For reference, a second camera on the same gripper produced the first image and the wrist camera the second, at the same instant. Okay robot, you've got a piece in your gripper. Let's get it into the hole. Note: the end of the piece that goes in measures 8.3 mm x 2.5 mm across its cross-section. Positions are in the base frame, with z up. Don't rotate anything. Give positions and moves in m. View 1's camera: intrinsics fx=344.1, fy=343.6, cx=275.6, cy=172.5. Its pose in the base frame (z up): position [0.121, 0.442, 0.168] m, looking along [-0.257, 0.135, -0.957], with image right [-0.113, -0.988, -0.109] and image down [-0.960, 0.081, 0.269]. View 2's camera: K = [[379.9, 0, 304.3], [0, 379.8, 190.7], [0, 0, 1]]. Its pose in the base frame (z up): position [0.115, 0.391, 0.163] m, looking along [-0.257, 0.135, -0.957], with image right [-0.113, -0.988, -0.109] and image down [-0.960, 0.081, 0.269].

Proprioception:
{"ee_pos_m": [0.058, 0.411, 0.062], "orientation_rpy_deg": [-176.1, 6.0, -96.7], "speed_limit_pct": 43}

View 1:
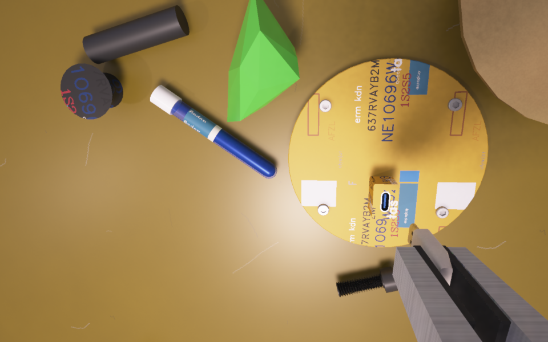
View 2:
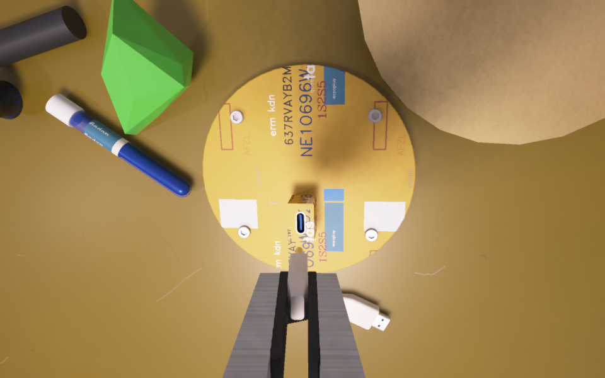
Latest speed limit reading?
43%
